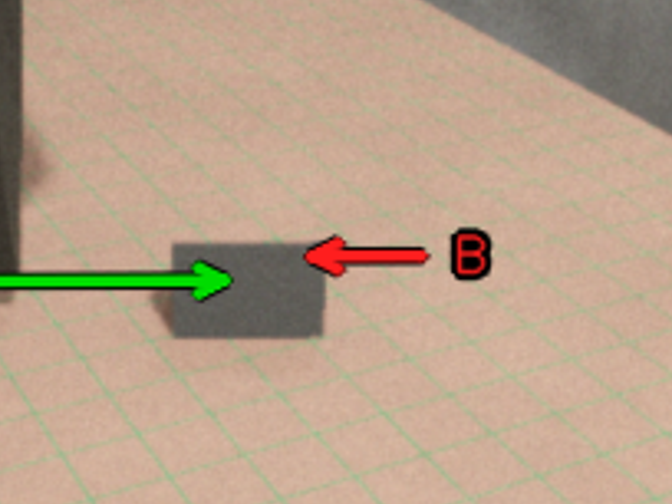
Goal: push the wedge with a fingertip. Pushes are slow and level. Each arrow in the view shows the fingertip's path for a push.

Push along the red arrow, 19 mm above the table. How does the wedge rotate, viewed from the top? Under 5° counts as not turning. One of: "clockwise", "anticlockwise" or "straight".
clockwise
